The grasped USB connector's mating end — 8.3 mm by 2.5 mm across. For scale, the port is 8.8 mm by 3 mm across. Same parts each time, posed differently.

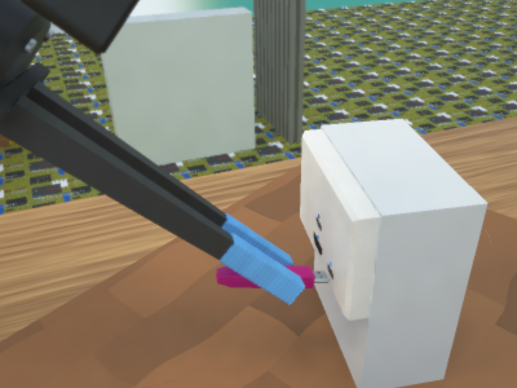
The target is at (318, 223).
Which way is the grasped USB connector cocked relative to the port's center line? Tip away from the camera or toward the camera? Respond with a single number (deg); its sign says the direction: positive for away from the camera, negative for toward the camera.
+4
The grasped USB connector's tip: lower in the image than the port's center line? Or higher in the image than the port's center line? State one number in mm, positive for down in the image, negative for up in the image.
+24
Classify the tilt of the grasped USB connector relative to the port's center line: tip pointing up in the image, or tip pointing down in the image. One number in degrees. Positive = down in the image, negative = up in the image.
+8
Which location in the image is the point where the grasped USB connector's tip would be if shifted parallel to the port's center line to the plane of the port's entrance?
(331, 276)

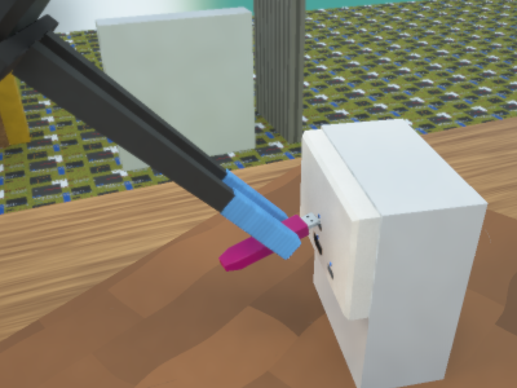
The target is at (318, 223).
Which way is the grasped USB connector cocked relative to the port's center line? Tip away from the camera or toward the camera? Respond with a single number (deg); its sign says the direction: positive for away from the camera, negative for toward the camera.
+7
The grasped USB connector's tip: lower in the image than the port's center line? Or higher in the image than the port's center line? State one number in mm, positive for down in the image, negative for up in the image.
-3
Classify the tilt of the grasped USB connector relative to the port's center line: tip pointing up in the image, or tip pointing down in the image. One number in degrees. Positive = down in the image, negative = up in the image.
-19
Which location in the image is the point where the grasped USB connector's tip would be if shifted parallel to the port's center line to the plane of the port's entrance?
(318, 217)

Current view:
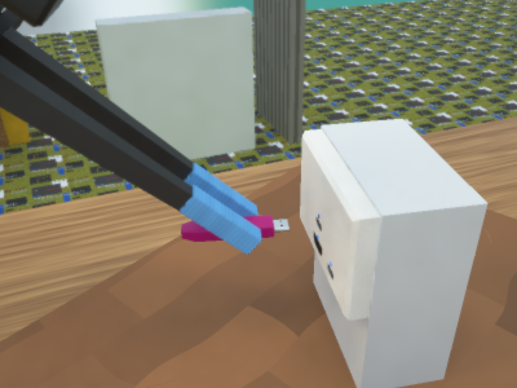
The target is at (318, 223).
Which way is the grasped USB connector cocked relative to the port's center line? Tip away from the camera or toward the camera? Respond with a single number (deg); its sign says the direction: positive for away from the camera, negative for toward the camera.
-4
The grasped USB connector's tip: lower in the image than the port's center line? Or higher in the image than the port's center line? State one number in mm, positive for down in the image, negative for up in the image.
-1
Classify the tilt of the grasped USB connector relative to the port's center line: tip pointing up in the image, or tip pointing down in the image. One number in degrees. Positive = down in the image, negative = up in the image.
+3
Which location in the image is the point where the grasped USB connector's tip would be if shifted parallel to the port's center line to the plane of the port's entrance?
(318, 221)

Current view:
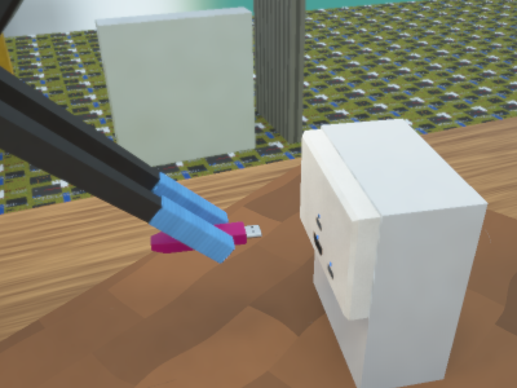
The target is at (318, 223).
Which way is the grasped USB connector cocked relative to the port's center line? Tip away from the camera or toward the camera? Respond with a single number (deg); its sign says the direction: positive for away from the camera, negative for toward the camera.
0
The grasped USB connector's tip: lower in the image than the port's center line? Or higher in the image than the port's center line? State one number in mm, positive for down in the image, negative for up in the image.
0
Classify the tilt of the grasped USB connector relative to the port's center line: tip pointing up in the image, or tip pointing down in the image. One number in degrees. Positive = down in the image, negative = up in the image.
0
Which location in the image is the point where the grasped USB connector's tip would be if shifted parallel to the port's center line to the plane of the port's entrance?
(318, 223)
